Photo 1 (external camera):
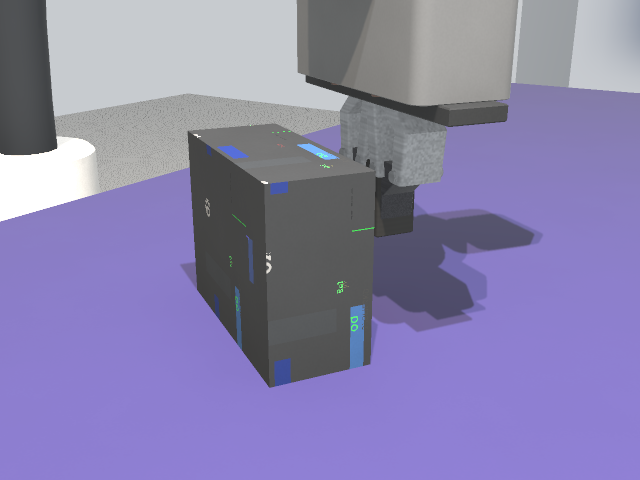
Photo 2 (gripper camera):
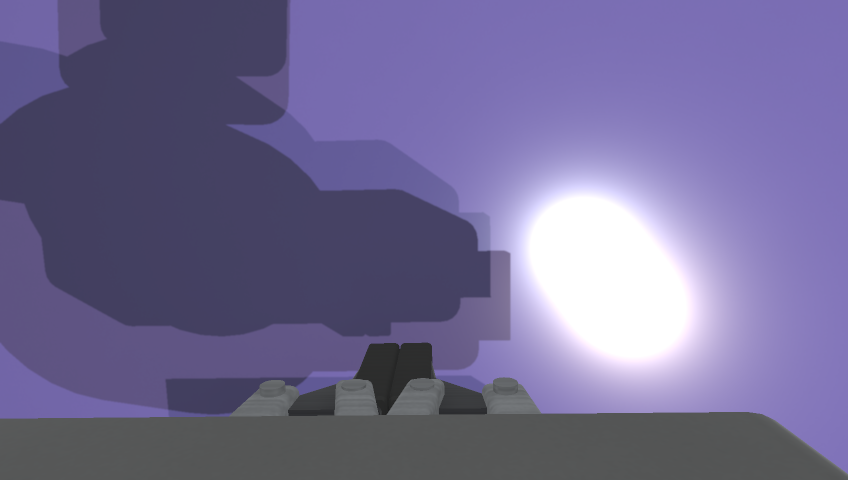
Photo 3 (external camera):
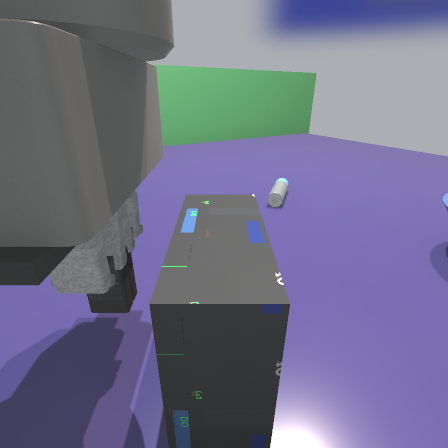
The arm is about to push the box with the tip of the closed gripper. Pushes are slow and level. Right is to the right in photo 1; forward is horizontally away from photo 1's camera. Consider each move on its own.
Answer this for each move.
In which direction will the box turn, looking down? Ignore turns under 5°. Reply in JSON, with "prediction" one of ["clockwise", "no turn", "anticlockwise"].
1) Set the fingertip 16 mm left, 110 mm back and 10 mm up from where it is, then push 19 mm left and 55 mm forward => {"prediction": "no turn"}
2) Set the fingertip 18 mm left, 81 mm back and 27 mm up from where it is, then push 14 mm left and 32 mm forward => {"prediction": "no turn"}
